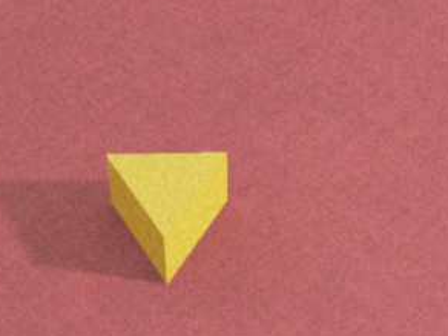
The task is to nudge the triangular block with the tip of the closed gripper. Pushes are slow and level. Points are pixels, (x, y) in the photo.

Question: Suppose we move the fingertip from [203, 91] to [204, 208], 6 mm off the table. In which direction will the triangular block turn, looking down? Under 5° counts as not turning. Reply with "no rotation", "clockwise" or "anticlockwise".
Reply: clockwise
